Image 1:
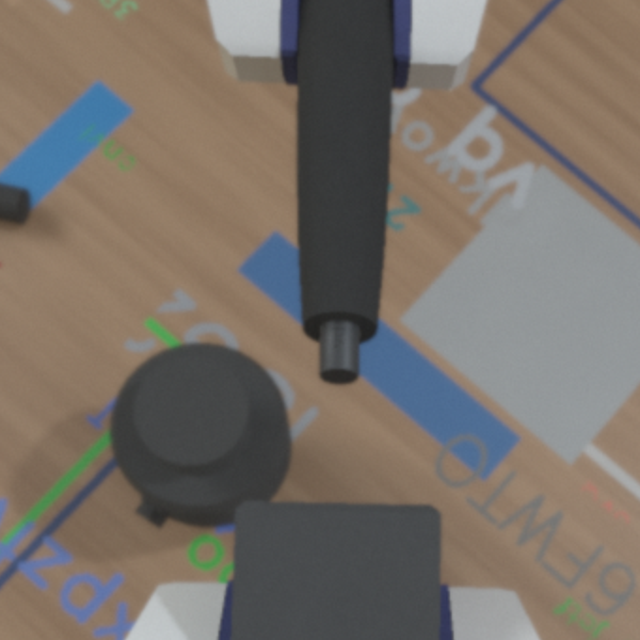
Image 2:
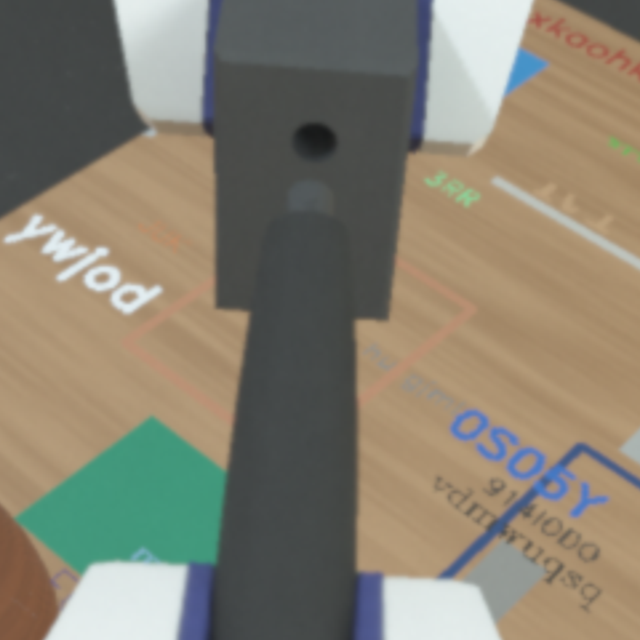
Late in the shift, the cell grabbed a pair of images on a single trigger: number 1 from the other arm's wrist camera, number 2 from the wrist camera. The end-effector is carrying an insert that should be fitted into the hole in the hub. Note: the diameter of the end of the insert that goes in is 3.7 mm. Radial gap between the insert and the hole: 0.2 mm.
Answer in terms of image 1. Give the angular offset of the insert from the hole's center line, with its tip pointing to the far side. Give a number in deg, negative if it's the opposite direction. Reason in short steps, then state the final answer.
Tip at [338, 377]
30 mm back along its center line: [344, 99]
If it were straight, that would be at [346, 58]
The difference has a component of 34.1 px to the far side
At about 5.39 px/mm, that's 34.1 / 5.39 = 6.3 mm
Its tail end leans asin(6.3 / 30) = 12° that way, so its tip points to the near side
Answer: -12
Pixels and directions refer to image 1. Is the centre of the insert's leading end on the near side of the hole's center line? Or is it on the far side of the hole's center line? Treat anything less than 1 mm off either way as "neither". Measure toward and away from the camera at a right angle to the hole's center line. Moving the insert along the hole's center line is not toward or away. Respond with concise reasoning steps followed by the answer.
Image 1: tip at [338, 377], hole at [336, 509]
Image 2: tip at [310, 195], hole at [314, 142]
Let g be the gap along the axis, d the offset away from image 1's camera, and s the offset to the right in image 1
s ≈ -0.1 mm
In image 1 it looks 12.0 mm out along the axis: 1.0 g - 0.08 d = 12.0
In image 2 it looks 4.2 mm out along the axis: 0.54 g + 0.84 d + 0.03 s = 4.2
Solving: g = 11.8 mm, d = -2.6 mm
Answer: Near side
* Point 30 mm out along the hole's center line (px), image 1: [343, 193]
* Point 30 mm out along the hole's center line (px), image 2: [297, 370]
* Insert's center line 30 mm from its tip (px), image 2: [289, 518]
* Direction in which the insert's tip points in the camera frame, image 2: [0.02, -0.85, 0.53]
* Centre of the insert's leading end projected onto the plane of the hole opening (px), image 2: [316, 116]
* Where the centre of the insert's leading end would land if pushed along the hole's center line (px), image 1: [335, 507]
